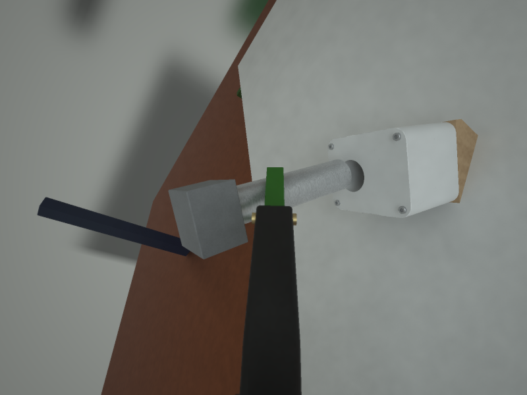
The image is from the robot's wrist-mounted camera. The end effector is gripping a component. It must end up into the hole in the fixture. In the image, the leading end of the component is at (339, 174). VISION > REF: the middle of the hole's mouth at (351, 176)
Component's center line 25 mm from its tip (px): (313, 182)
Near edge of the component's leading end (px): (350, 171)
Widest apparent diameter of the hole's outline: 32 px
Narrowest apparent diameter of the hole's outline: 24 px
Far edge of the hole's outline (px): (340, 178)
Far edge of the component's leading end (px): (328, 177)
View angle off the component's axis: 43.1°
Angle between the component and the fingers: 53.6°
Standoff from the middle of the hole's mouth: 8.1 mm
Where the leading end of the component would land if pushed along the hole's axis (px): (347, 172)
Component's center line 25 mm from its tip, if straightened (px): (310, 180)

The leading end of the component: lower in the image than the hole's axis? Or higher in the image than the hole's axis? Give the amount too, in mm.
2.8 mm higher

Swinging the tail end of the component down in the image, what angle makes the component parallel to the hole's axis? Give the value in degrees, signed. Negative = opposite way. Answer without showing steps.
-4.0

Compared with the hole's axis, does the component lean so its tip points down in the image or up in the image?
Up

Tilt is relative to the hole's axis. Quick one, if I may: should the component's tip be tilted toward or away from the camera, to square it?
Toward

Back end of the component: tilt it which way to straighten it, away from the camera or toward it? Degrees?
Away from the camera, 4.5°

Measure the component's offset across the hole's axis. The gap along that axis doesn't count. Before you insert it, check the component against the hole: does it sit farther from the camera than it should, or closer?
Farther

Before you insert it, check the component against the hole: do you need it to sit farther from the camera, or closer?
Closer
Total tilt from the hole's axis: 6.0°
